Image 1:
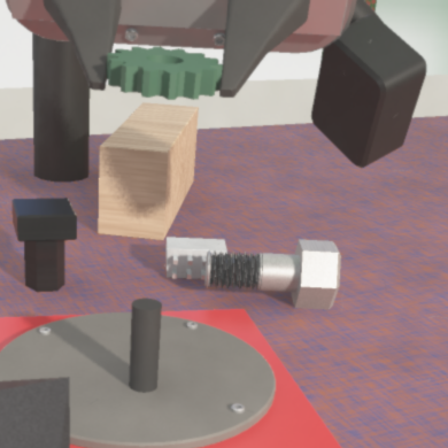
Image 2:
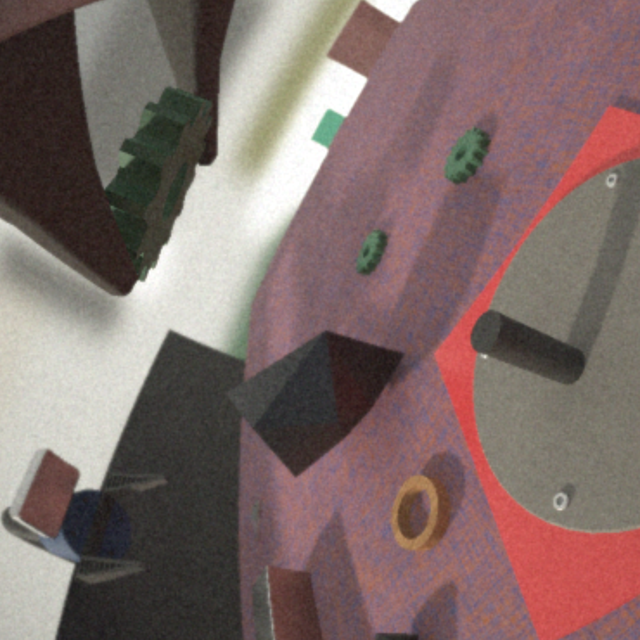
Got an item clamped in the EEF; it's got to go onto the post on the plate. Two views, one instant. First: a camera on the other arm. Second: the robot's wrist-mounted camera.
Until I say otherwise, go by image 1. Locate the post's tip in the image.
[146, 304]
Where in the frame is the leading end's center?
[163, 84]
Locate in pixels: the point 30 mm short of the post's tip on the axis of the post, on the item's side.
[150, 229]
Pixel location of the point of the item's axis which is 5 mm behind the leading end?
[164, 69]
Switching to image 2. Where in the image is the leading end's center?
[175, 191]
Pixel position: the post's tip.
[485, 330]
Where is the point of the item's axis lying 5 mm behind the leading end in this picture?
[153, 182]
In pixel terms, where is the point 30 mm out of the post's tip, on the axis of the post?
[386, 287]
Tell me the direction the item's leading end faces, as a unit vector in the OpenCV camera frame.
[0.87, 0.35, 0.34]
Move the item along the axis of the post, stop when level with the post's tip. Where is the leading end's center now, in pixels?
[488, 334]
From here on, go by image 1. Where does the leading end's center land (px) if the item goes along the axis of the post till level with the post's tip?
[152, 303]
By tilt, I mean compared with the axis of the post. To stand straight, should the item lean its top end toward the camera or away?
away
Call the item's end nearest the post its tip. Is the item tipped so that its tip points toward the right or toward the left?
Its tip points toward the left.
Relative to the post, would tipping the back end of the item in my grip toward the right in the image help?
No
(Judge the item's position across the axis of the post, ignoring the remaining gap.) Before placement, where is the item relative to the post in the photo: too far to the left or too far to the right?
It's too far to the right.
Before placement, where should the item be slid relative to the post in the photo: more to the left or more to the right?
It should be slid more to the left.
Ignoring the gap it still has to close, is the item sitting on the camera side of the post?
No
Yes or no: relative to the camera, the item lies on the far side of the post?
Yes
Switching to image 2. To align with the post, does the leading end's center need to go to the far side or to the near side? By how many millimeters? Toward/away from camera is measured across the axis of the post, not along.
Far side, 2.1 mm
